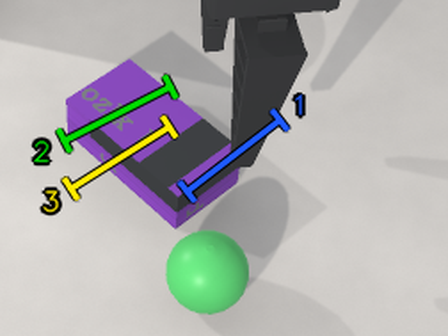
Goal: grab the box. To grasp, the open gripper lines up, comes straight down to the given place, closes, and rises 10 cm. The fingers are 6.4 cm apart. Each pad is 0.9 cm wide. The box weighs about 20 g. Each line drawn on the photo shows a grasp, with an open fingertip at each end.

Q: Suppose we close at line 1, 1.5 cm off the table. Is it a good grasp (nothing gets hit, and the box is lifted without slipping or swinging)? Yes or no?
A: No
